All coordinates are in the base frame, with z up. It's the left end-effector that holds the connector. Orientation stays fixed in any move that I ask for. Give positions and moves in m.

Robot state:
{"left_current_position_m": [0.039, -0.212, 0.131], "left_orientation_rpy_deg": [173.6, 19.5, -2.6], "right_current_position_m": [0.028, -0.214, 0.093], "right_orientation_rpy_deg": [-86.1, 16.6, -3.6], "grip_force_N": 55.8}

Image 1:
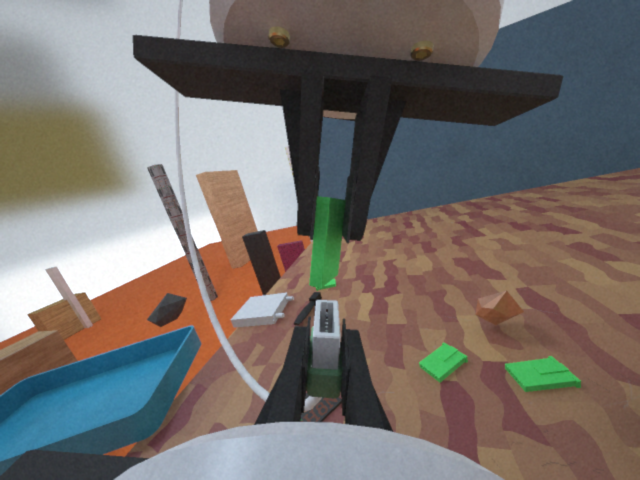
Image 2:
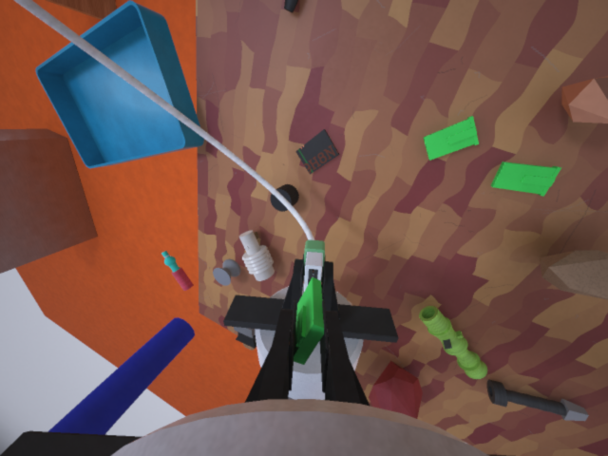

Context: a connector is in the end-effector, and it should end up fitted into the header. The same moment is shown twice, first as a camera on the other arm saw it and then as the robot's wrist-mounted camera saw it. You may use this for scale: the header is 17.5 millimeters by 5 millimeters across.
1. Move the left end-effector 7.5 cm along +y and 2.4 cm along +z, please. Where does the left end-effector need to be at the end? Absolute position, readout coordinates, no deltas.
[0.039, -0.137, 0.155]
